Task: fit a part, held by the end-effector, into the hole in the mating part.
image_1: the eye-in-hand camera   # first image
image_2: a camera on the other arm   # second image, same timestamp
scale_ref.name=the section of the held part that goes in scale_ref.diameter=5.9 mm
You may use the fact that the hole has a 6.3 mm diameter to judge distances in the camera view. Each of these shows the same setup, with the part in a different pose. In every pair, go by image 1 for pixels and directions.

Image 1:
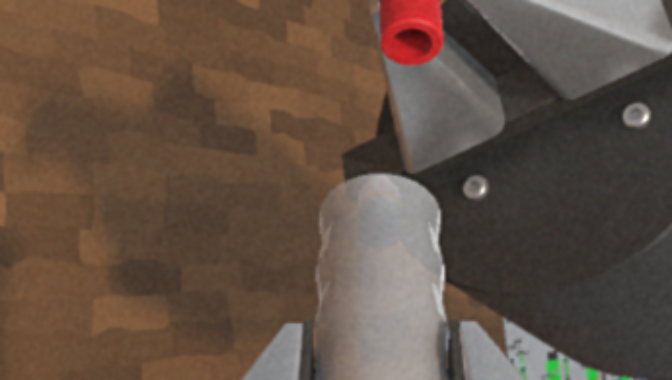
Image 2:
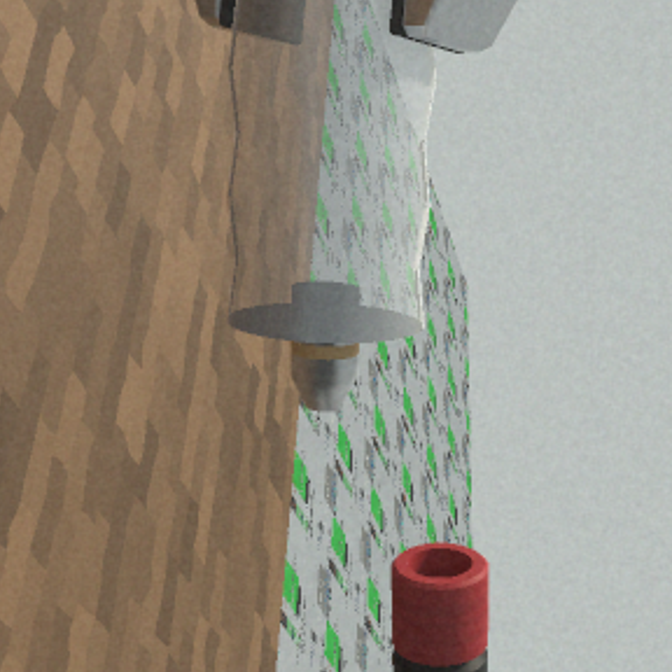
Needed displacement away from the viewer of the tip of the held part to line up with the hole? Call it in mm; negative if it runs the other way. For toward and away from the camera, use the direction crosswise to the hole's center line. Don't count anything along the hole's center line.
-10.4
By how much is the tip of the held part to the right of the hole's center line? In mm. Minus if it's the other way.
-5.5
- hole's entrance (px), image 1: (411, 44)
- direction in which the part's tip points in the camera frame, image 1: [0.00, -0.62, 0.79]

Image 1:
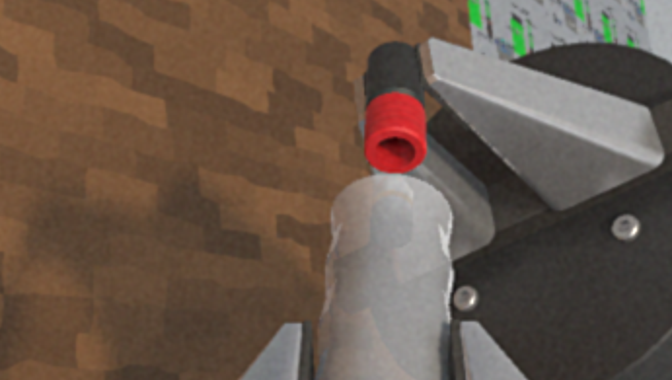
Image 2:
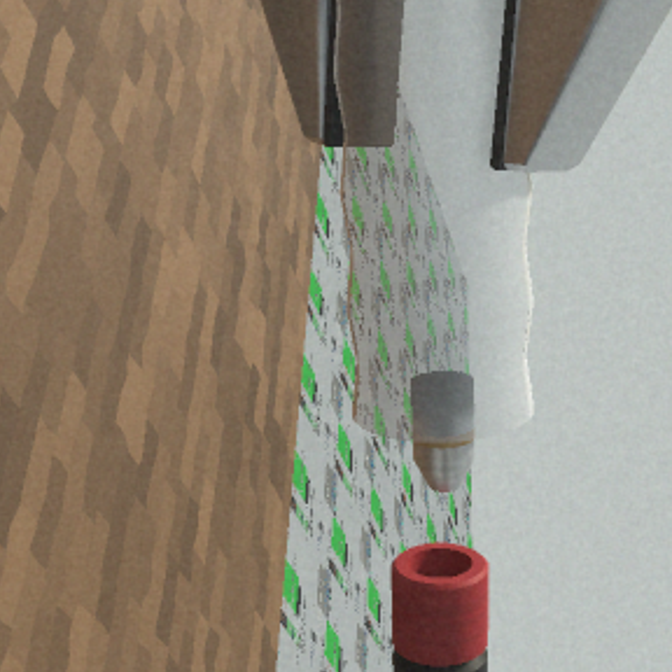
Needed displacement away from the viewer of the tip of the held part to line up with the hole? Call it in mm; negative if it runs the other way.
1.1
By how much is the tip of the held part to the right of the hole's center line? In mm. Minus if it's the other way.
-0.2
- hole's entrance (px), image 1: (395, 152)
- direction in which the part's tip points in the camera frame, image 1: [0.06, -0.62, 0.78]

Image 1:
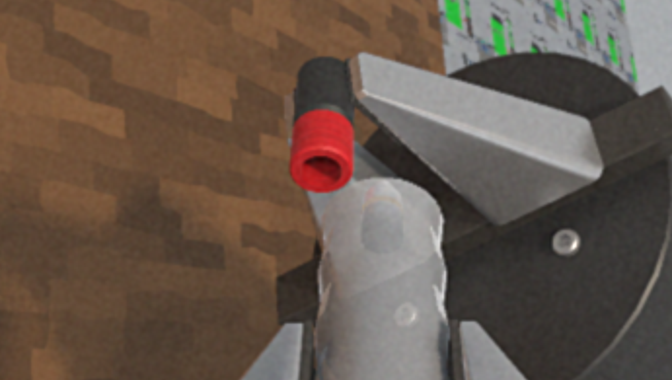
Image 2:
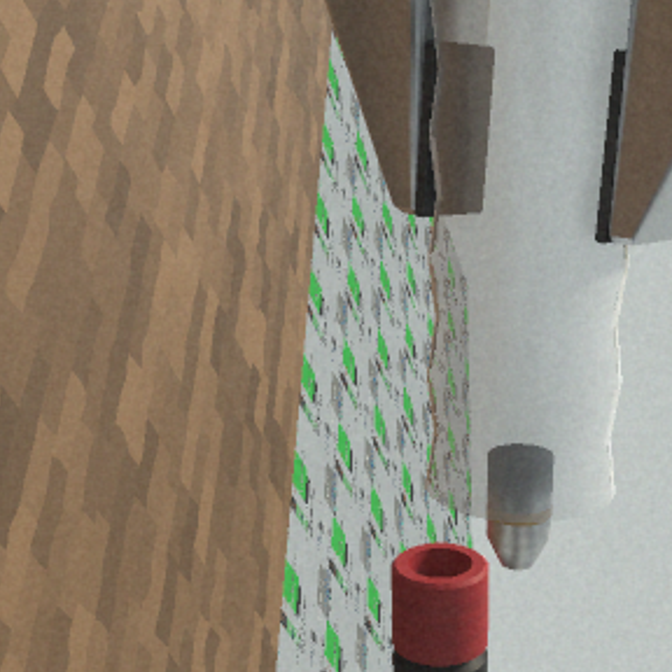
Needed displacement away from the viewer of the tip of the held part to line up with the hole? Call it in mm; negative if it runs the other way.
-0.4
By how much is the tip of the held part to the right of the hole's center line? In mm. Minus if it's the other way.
9.2
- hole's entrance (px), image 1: (320, 171)
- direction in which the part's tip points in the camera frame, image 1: [0.01, -0.59, 0.81]

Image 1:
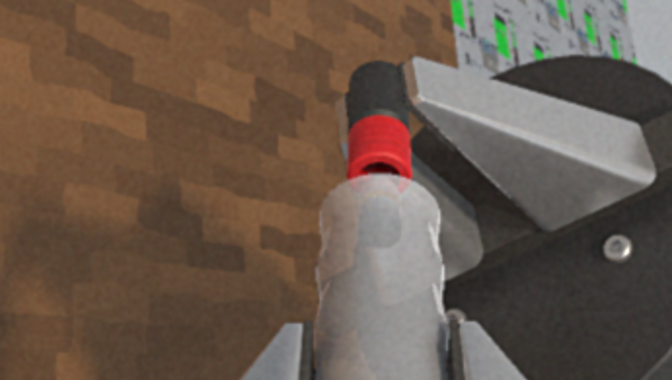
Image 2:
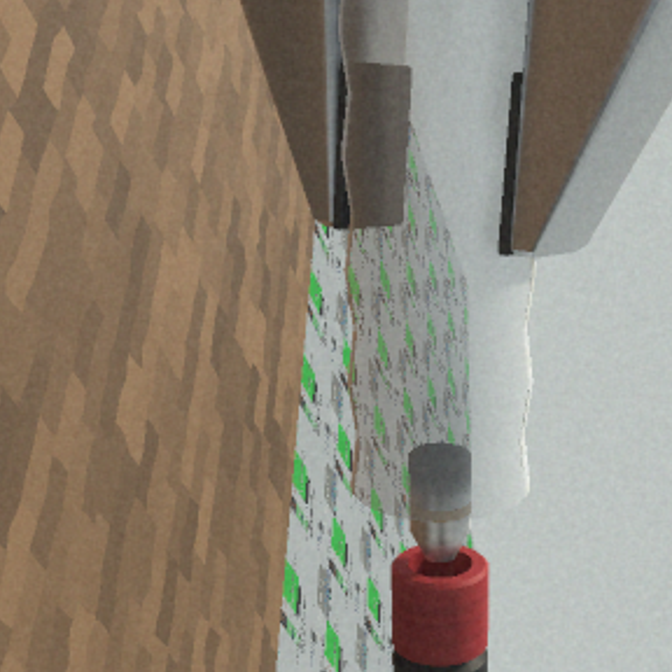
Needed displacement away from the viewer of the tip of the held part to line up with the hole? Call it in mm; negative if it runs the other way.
0.0
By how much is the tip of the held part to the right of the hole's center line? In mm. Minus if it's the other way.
0.0
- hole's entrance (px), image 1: (379, 177)
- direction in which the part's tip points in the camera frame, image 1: [0.00, -0.62, 0.79]

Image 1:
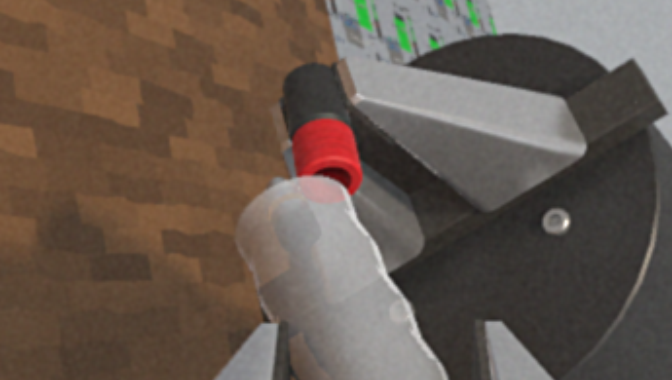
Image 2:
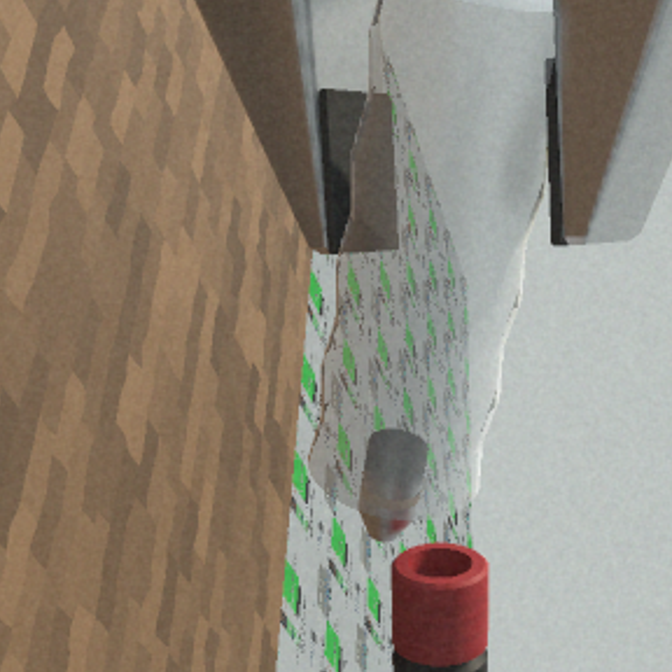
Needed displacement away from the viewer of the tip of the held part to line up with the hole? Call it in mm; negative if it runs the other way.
1.8
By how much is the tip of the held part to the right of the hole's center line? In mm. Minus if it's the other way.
-7.8
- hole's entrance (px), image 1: (330, 182)
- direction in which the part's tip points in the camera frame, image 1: [-0.38, -0.61, 0.70]
